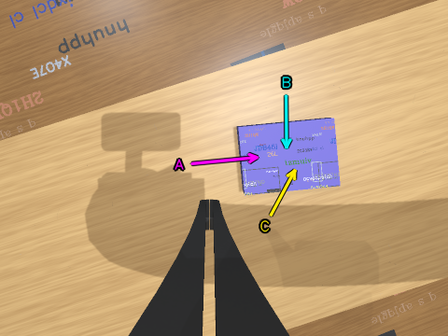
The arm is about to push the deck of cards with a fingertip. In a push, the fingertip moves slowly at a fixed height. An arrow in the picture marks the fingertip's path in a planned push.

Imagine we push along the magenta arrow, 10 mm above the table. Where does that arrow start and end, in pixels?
From (192, 163) to (256, 157)

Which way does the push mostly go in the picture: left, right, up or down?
right

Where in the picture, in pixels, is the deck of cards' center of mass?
(286, 155)

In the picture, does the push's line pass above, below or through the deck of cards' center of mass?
Through it

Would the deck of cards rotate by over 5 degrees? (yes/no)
no
